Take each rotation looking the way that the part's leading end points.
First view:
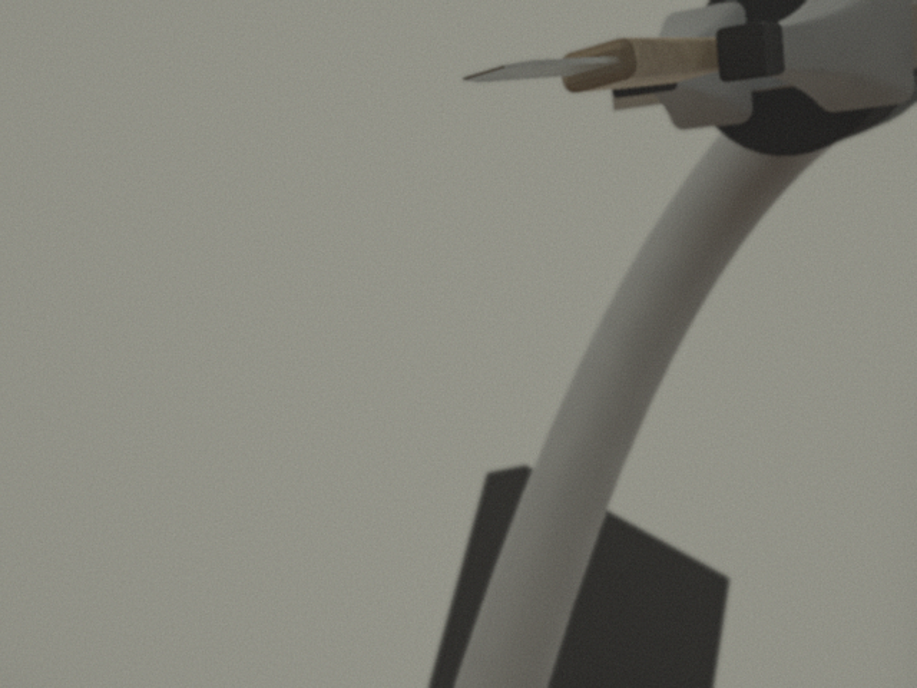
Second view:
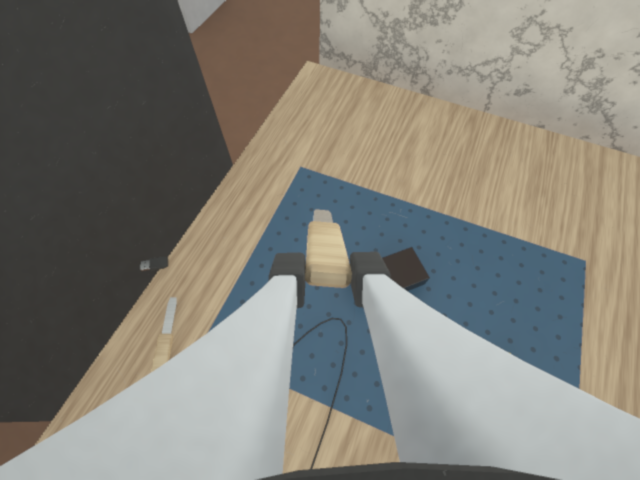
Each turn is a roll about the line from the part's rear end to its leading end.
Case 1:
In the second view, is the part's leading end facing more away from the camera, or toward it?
away
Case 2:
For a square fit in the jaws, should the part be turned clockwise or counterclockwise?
counterclockwise
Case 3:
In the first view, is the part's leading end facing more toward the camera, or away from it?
toward
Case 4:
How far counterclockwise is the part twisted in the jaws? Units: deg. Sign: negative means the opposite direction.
-6
